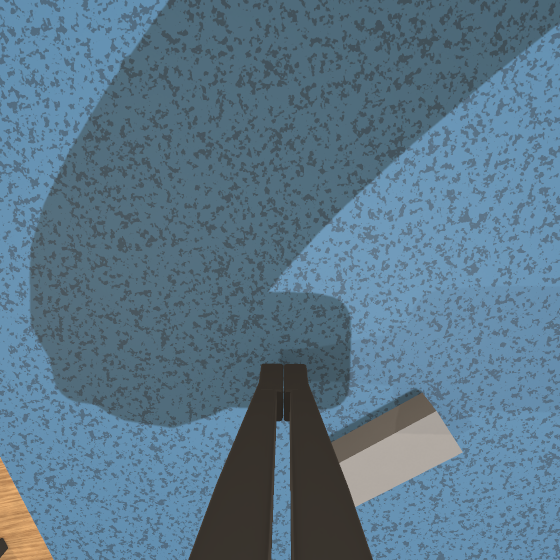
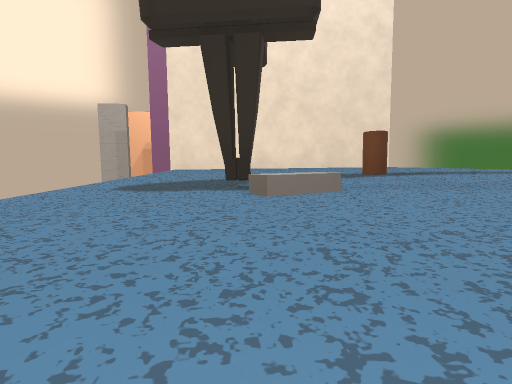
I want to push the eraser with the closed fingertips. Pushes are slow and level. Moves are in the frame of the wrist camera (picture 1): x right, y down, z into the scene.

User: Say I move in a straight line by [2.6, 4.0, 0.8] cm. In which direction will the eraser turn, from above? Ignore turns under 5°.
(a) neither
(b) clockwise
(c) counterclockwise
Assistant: c

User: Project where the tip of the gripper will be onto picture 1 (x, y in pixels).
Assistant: [346, 469]

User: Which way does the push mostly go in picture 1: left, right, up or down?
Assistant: down

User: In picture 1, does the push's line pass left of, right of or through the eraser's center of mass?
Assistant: Left of it

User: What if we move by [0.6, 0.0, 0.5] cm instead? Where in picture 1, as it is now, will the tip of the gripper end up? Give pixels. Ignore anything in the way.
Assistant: [299, 374]

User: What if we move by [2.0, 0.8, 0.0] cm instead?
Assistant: [335, 399]

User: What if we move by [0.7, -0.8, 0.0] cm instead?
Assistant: [303, 356]

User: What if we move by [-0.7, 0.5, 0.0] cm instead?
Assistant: [265, 392]
